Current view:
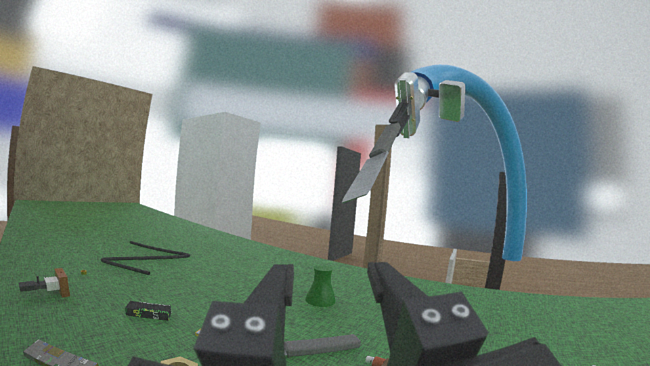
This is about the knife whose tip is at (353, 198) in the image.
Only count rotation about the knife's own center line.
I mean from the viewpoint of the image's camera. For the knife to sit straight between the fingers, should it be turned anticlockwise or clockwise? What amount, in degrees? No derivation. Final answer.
26° clockwise
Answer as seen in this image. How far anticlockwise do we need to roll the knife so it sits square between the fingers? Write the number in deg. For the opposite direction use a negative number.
-26
